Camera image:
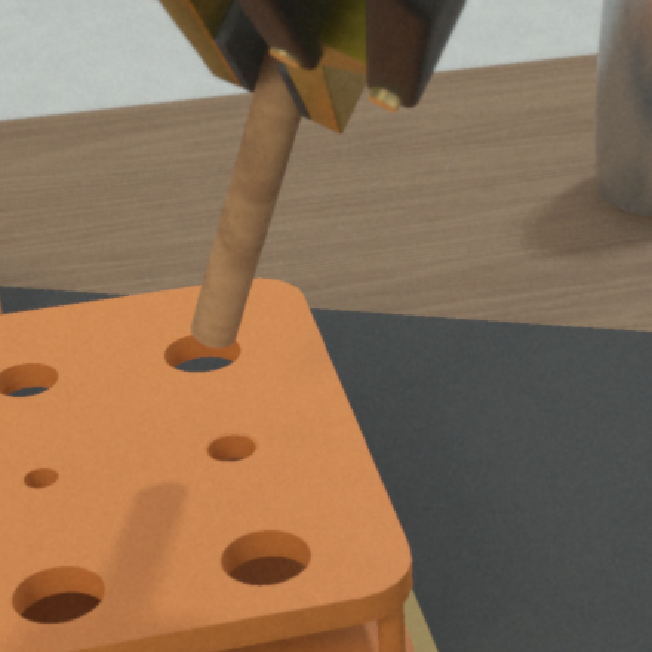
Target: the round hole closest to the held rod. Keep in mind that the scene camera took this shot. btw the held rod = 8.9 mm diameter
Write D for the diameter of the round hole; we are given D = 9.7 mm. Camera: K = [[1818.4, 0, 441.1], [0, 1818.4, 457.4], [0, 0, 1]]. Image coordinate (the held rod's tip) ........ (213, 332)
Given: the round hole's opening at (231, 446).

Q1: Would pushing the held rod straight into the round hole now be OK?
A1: No. Tilt the held rod's upper end 16.9° left and 10.4° farther from the camera, pivoting on its lower end. Move the held rod 1.2 mm right and 1.9 mm farther from the camera. Then push it straight in.
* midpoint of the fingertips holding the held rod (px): (294, 67)
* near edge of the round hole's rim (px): (233, 460)
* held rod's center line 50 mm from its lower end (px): (275, 114)
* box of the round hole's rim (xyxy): [207, 433, 255, 460]
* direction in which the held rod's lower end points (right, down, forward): [-0.29, 0.71, 0.64]
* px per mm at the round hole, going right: 5.0
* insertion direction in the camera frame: [0.02, 0.82, 0.57]
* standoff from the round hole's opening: 27.6 mm
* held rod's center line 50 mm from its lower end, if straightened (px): (186, 85)
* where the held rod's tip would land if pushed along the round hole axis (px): (226, 452)
